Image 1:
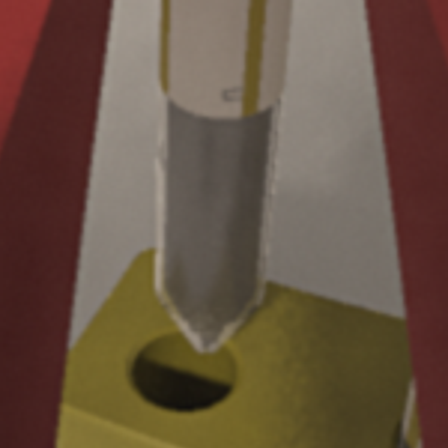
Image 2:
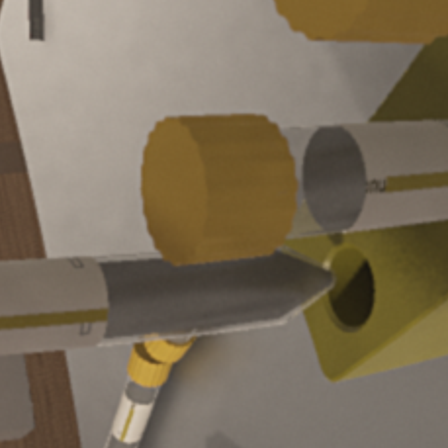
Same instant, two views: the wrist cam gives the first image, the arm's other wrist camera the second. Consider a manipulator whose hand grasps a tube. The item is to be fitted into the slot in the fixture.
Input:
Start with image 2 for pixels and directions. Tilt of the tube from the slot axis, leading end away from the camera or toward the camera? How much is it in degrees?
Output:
away, 1.4°
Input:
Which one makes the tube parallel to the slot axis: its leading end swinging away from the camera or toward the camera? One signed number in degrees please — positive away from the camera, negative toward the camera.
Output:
-1.4
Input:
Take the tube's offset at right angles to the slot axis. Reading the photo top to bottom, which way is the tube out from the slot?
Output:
Toward the top
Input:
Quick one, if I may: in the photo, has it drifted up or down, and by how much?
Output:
Up, 3 mm
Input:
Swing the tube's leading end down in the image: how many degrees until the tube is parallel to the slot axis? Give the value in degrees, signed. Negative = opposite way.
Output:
-1.4
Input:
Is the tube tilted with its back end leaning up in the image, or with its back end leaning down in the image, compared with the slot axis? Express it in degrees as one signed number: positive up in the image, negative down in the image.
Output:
+1.4
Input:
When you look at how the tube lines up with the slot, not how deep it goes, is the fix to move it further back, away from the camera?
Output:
Yes
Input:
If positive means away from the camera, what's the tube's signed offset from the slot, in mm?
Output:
-2 mm
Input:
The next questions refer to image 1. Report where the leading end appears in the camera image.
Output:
[206, 343]
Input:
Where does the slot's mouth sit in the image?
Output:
[184, 367]
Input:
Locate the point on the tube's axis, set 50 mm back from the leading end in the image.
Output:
[220, 103]
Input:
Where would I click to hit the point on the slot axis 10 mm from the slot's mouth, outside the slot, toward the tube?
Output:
[183, 328]
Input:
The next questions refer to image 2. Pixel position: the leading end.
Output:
[330, 277]
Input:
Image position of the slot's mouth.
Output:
[346, 287]
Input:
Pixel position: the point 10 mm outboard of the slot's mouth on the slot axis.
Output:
[310, 293]
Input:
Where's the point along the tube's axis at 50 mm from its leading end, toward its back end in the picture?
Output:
[112, 299]
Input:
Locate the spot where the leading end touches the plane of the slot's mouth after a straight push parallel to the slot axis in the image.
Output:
[352, 274]
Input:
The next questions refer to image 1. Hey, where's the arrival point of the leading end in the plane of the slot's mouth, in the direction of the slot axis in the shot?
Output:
[206, 366]
